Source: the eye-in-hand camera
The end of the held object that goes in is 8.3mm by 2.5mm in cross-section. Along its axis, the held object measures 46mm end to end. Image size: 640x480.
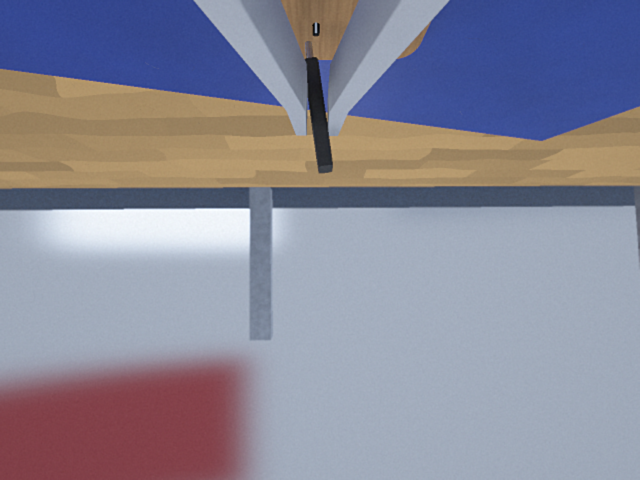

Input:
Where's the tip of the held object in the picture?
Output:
[308, 46]
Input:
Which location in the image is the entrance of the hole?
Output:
[316, 29]
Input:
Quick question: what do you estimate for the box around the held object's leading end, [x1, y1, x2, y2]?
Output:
[304, 40, 311, 53]
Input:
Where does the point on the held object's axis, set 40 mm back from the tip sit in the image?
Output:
[323, 152]
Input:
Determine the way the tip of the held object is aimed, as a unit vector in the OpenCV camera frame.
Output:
[-0.14, -0.99, 0.07]
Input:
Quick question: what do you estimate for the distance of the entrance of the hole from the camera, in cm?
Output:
16.5 cm
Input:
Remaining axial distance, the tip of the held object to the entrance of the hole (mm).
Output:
6.4 mm
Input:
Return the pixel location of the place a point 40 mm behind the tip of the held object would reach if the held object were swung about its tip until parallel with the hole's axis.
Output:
[309, 153]
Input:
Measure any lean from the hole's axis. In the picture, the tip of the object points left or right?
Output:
left
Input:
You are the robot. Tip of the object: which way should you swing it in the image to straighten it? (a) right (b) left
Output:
a
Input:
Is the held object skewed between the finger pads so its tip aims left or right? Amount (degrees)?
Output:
left, 9 degrees
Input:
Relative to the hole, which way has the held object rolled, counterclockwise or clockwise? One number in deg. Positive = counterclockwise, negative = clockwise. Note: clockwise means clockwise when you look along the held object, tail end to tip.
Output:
0
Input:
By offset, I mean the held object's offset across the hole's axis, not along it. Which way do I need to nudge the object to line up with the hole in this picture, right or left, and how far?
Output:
Right, 2.9 mm
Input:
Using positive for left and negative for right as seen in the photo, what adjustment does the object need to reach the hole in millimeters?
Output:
-2.9 mm
